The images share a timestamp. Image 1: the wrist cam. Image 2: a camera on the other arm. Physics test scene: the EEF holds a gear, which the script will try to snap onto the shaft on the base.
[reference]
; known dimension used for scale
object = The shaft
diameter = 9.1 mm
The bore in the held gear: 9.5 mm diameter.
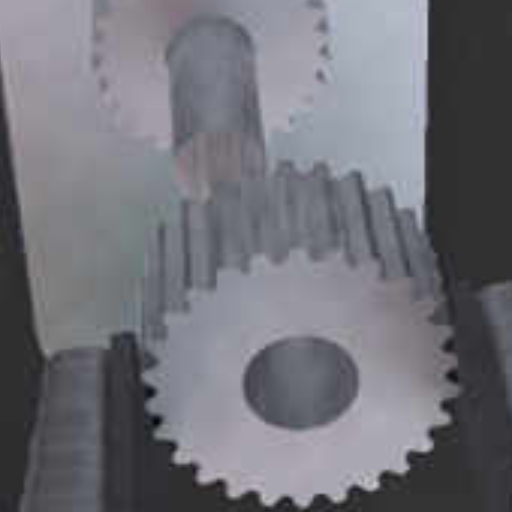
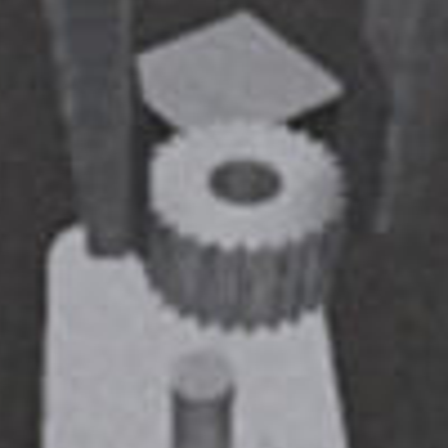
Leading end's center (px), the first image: (288, 289)
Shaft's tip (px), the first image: (220, 169)
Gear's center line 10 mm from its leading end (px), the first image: (297, 355)
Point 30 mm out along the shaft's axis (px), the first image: (236, 358)
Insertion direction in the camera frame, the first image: [0.00, -0.58, 0.81]
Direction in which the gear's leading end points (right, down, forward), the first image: [0.01, -0.55, 0.83]
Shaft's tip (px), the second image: (202, 374)
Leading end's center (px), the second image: (242, 264)
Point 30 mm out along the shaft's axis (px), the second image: (204, 217)
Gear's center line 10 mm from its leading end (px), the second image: (244, 205)
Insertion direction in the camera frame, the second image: [-0.09, 0.72, 0.69]
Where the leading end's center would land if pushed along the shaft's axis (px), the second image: (238, 370)
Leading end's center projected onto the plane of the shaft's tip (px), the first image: (272, 162)
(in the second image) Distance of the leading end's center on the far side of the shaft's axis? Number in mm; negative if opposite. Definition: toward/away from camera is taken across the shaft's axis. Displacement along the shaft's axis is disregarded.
0.8
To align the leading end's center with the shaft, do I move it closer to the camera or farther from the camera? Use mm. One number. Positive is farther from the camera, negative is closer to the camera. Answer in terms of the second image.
-0.8
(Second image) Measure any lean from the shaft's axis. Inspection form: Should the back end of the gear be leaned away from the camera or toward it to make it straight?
The back end should be leaned 2° toward the camera.
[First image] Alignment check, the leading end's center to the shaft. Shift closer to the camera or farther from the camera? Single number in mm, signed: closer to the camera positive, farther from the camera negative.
-0.1
